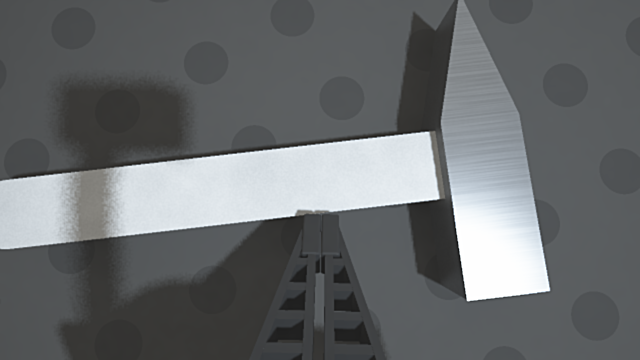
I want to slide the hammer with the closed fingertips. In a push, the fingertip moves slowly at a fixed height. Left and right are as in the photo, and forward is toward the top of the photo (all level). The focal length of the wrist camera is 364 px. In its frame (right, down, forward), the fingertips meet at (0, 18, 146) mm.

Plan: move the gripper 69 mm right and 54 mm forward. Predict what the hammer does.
It slides, and turns clockwise by about 40° (seen from above).

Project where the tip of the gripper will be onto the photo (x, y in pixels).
(488, 91)

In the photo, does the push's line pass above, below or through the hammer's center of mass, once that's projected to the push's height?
Above it

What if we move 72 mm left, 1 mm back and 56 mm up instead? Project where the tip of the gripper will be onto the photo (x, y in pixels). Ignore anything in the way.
(28, 235)

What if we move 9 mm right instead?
(342, 224)

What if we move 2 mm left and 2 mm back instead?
(317, 228)

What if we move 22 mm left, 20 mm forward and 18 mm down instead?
(272, 178)
